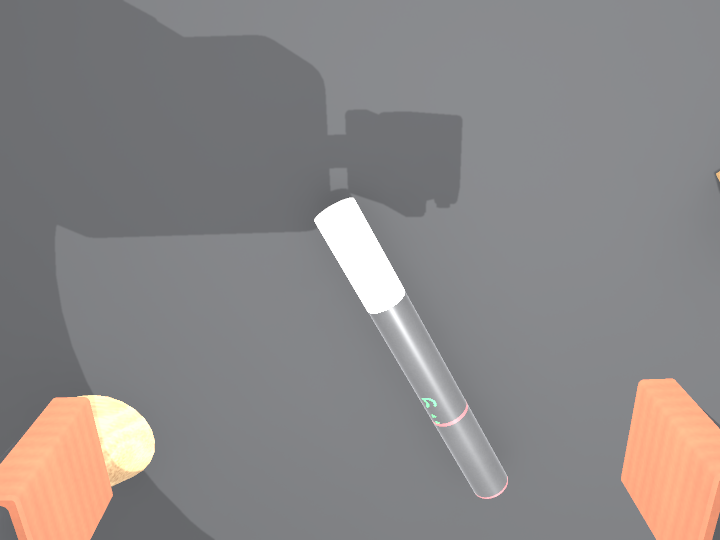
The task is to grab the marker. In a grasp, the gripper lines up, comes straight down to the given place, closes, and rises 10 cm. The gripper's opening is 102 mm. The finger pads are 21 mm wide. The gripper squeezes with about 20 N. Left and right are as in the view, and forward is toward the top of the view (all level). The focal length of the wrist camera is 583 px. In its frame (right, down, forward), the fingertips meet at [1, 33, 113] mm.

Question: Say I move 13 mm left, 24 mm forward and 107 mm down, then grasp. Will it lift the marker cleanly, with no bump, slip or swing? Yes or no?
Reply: No

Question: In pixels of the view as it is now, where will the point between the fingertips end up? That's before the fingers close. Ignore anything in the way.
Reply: [323, 183]

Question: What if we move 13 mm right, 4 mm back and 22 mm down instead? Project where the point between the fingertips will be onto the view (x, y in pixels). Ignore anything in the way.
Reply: [420, 389]
